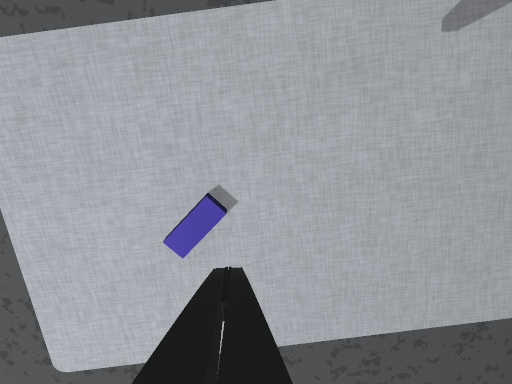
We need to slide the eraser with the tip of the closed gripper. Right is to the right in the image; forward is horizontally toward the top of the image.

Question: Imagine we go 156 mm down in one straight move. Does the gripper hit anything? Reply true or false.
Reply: false
